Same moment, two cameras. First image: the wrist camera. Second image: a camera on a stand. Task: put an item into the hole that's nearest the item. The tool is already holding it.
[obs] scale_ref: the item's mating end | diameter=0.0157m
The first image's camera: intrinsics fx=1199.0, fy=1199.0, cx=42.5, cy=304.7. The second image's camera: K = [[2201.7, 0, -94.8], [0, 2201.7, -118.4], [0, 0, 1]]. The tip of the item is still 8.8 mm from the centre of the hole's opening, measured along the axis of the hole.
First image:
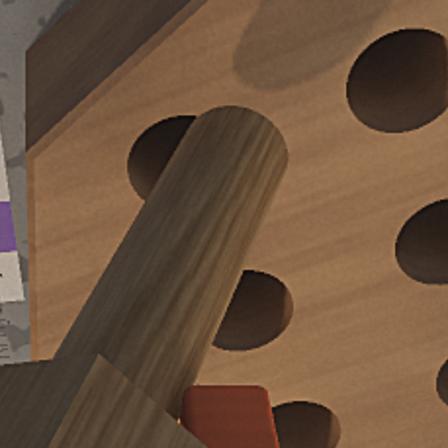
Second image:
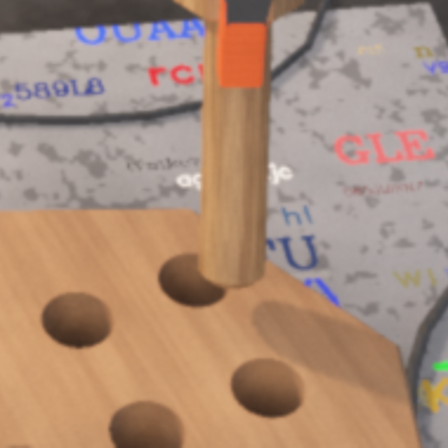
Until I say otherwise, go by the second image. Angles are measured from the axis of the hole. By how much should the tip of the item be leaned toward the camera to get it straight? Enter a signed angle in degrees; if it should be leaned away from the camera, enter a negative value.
-21°
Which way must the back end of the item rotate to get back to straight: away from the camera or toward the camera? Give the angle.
Toward the camera, 21°
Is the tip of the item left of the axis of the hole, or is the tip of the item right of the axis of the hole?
Right
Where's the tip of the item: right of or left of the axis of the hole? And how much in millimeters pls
Right, 9.0 mm
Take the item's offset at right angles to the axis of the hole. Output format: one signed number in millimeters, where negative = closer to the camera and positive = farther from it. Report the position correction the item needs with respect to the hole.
5.3
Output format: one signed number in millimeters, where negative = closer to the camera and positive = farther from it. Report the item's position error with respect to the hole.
-5.3
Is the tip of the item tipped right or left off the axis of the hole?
Right
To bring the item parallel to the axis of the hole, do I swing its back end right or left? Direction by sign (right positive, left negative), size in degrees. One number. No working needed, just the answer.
5
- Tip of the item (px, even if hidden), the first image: [238, 147]
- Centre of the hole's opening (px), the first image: [182, 164]
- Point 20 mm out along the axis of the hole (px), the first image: [196, 233]
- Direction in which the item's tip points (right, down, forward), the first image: [0.36, -0.56, 0.74]
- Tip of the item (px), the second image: [232, 277]
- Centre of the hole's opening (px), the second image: [193, 280]
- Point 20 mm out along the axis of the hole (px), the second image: [200, 223]
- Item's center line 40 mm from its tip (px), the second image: [235, 122]
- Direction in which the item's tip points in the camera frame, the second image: [0.02, 0.96, 0.29]
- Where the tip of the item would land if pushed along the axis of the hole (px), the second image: [228, 301]
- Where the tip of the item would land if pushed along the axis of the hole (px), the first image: [230, 120]
